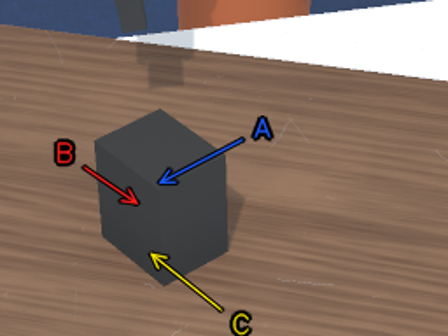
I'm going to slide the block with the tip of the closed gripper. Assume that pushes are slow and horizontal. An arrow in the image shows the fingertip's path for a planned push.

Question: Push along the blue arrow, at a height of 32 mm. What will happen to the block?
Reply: It slides, and turns counterclockwise by about 25° (seen from above).
